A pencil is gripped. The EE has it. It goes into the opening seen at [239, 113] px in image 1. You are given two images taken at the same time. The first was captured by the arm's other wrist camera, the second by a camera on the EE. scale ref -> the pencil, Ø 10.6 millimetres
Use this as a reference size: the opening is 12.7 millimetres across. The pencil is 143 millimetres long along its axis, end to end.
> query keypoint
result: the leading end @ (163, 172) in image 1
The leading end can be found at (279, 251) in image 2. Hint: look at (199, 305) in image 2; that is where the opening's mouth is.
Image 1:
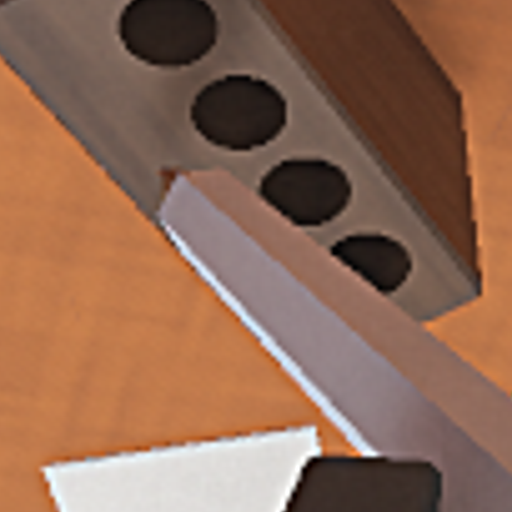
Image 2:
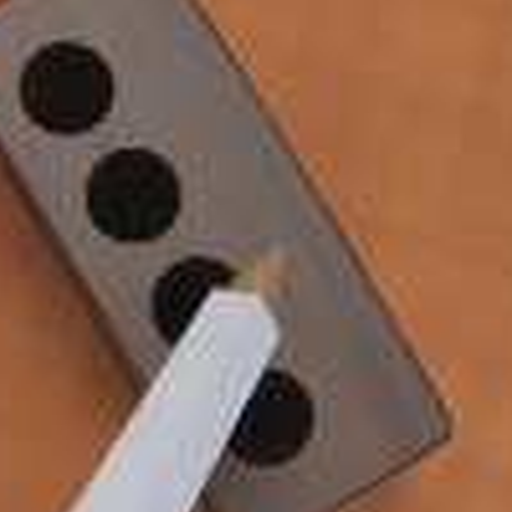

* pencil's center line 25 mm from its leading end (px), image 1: (204, 212)
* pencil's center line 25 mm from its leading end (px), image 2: (232, 334)
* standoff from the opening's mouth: 3.6 mm
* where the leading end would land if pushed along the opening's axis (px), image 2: (276, 254)
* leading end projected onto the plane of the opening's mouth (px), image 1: (165, 154)
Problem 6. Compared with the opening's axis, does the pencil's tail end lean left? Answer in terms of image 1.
no
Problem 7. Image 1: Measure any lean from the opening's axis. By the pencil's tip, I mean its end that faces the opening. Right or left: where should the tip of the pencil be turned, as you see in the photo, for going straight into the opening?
right
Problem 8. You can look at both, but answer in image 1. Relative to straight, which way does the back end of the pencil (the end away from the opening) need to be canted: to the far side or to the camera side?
Far side
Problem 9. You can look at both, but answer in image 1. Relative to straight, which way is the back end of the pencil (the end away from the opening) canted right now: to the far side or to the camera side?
Camera side
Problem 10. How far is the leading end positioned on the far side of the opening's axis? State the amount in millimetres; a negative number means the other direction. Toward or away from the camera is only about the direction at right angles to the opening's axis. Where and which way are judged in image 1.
8.0
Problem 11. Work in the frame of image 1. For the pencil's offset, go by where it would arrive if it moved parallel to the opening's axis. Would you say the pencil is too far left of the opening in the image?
Yes
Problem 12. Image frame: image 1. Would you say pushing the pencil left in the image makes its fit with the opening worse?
Yes
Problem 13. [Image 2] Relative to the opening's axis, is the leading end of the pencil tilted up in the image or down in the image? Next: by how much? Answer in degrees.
29° up
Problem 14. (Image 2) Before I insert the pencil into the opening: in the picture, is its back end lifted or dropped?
Dropped
